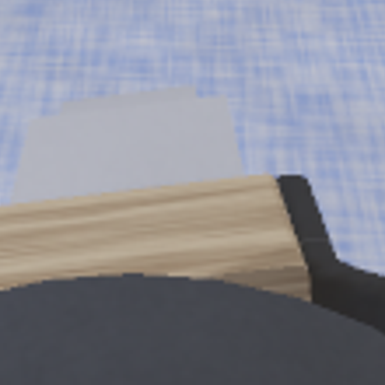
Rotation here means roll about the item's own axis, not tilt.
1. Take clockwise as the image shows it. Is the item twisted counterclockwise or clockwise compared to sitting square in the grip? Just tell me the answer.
Counterclockwise

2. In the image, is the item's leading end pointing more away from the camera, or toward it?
Away
